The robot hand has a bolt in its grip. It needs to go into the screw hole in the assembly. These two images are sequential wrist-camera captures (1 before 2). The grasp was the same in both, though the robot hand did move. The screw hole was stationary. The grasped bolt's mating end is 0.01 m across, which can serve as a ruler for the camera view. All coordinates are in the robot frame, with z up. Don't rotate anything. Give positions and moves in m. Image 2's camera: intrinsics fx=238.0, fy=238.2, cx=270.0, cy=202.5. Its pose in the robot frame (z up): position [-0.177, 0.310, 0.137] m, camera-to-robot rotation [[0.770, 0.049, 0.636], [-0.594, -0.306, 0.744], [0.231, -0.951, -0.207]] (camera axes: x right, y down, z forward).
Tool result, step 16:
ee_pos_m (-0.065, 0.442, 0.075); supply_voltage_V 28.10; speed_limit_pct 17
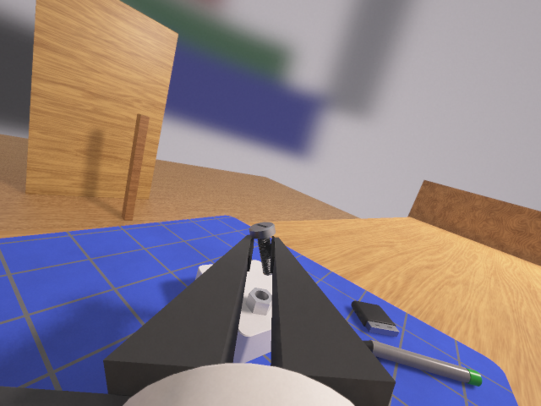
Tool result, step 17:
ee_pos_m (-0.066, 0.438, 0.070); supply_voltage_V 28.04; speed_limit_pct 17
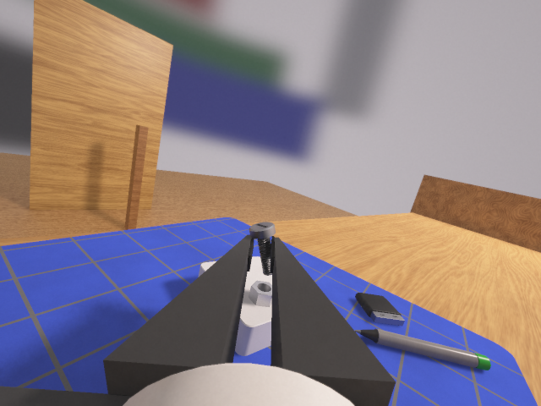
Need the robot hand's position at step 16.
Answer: (-0.065, 0.442, 0.075)
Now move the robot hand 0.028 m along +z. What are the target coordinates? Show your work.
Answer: Now at (-0.066, 0.438, 0.070)
Move by (0.000, 0.000, 0.028)
x: -0.066 + 0.000 = -0.066
y: 0.438 + 0.000 = 0.438
z: 0.070 + 0.028 = 0.098
=> (-0.066, 0.438, 0.098)
